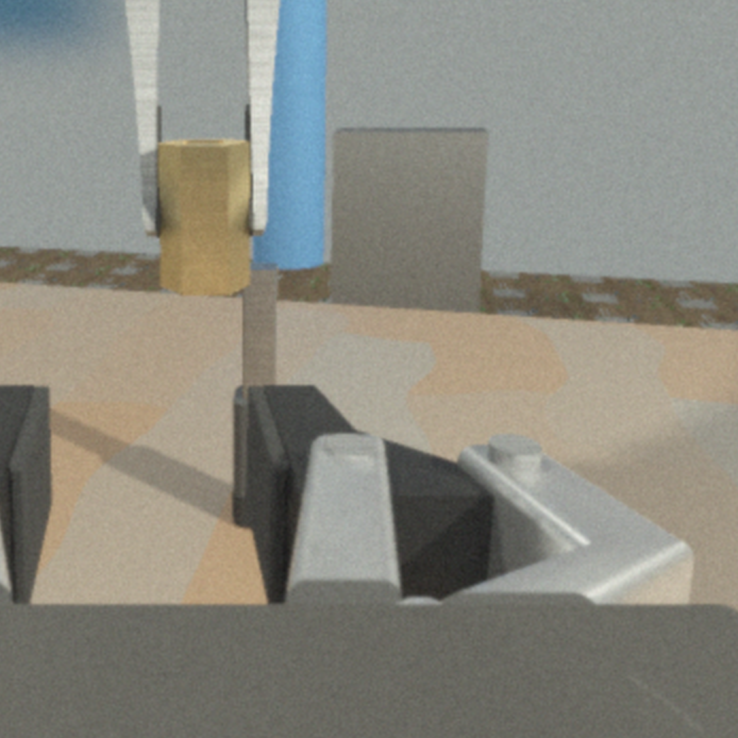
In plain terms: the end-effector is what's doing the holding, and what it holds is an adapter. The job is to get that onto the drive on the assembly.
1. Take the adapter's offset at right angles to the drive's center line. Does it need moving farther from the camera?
Yes.
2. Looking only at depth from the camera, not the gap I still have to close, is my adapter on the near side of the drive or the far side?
It's on the near side.
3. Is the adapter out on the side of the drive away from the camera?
No
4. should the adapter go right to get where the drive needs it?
yes
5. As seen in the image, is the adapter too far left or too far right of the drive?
Too far left
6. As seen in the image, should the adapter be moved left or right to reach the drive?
Right
